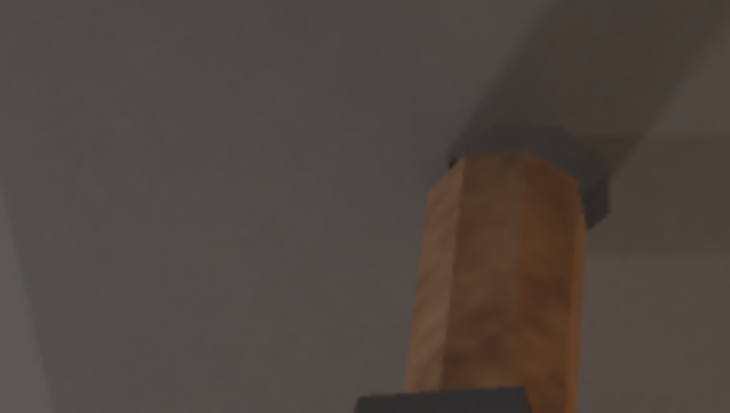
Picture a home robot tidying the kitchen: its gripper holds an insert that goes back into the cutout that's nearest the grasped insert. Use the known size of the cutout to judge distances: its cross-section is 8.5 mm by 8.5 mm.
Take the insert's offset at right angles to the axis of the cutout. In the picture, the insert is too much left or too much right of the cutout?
Too much left
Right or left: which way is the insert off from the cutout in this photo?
It's off to the left.
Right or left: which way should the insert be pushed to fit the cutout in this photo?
It should be pushed to the right.
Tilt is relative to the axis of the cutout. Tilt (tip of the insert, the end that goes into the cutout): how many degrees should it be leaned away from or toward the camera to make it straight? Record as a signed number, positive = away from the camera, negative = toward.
3°
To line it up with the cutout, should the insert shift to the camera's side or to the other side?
the camera's side
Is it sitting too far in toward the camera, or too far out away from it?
Too far out away from it
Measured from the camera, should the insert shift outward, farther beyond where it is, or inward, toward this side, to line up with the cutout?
Inward
